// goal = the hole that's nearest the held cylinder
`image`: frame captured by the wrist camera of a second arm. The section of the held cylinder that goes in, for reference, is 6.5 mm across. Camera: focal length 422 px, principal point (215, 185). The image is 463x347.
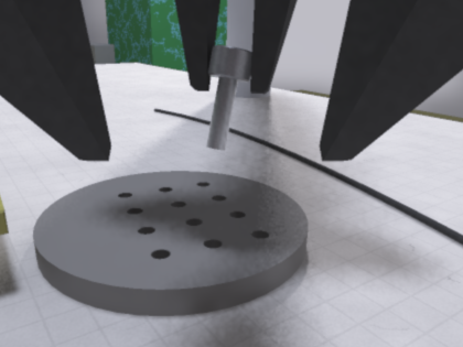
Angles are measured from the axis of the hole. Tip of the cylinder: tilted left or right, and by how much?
Left by 10°
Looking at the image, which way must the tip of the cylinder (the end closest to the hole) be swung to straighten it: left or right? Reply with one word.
right
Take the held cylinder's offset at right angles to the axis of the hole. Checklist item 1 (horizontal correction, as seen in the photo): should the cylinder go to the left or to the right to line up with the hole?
Left
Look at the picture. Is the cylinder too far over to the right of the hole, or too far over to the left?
right
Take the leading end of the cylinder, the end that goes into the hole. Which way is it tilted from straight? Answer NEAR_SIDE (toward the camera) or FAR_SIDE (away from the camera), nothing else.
NEAR_SIDE
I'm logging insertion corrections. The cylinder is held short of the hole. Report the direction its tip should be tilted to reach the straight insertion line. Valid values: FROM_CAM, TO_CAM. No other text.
FROM_CAM
